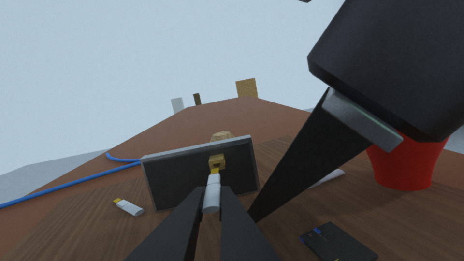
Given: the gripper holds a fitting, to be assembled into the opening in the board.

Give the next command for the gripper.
Move the fitting 0.8 mm to the right and 2.1 mm nearer to the camera. Then push it straight in.
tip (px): [215, 169]
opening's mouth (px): [216, 165]
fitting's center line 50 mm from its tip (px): [211, 204]
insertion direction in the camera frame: [-0.05, -0.19, 0.98]
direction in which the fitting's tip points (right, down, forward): [-0.05, -0.19, 0.98]
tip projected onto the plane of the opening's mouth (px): [215, 167]
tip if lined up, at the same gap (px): [216, 167]
